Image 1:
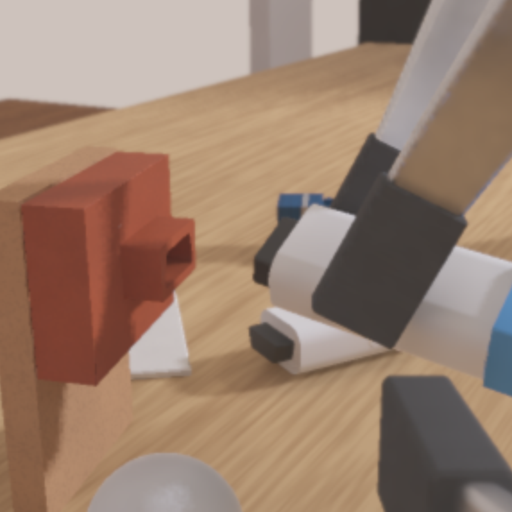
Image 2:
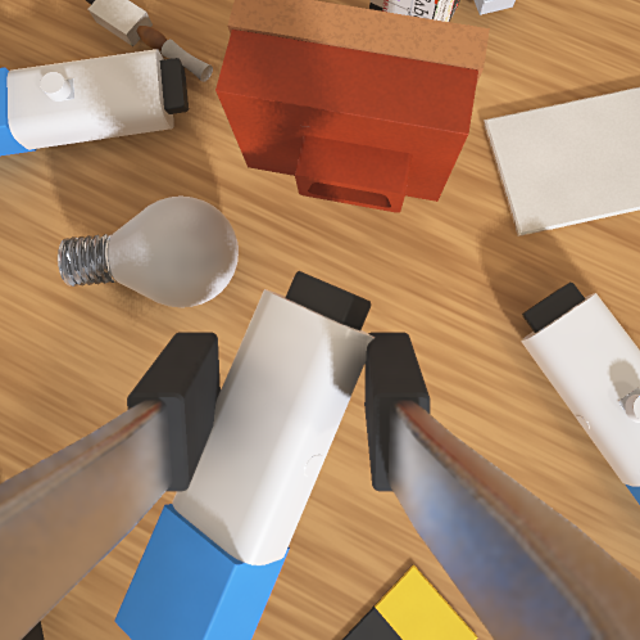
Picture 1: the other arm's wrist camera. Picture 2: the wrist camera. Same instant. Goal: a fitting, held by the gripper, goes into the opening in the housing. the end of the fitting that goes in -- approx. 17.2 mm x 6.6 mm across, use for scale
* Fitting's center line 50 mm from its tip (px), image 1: (497, 320)
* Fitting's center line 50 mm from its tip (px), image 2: (230, 521)
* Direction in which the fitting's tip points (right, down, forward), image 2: [0.39, -0.92, 0.06]
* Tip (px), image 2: (331, 284)

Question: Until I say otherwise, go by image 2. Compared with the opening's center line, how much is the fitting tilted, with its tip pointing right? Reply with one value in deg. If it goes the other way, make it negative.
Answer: 12

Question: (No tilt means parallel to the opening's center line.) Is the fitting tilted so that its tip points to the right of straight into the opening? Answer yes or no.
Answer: yes
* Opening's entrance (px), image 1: (179, 258)
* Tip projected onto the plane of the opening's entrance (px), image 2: (351, 187)
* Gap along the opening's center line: 21 mm

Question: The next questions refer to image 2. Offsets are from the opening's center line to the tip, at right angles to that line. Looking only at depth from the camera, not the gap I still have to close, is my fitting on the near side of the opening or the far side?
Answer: It's on the near side.

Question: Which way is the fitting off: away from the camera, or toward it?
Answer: toward
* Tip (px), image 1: (269, 246)
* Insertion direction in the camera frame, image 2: [0.19, -0.95, 0.23]
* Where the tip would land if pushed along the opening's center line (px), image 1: (178, 239)

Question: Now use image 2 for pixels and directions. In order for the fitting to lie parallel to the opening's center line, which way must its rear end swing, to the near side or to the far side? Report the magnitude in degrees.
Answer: Near side, 10°
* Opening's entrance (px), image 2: (349, 194)

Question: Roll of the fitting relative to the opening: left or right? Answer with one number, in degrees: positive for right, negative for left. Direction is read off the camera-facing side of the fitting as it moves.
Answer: -26

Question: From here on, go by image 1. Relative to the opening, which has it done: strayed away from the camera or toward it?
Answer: toward
